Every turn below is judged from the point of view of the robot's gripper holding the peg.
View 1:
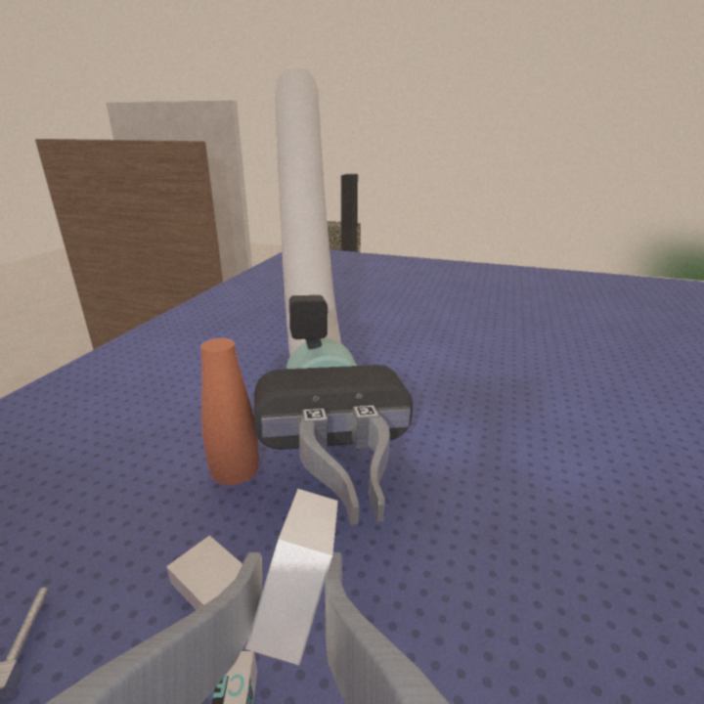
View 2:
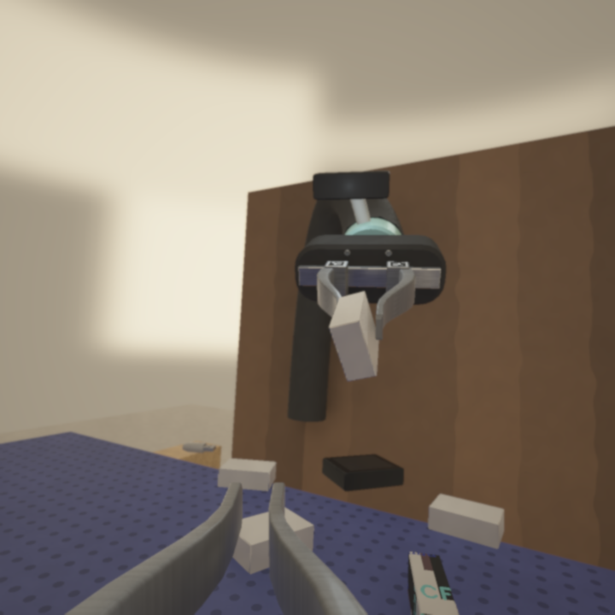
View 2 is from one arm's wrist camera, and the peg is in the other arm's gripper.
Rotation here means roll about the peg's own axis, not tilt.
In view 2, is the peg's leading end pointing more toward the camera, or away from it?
Toward
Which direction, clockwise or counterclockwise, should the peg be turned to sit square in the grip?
Counterclockwise
